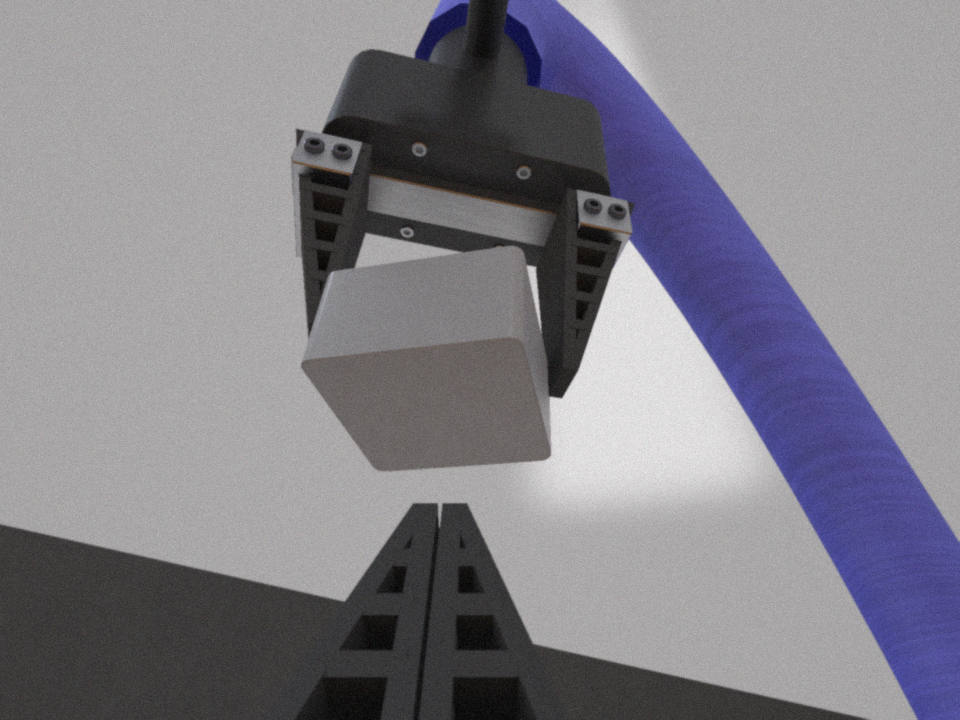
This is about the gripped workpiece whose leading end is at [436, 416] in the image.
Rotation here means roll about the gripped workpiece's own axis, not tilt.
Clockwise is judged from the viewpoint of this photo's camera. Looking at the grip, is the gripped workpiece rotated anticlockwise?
Yes
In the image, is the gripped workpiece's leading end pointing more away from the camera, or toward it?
Toward
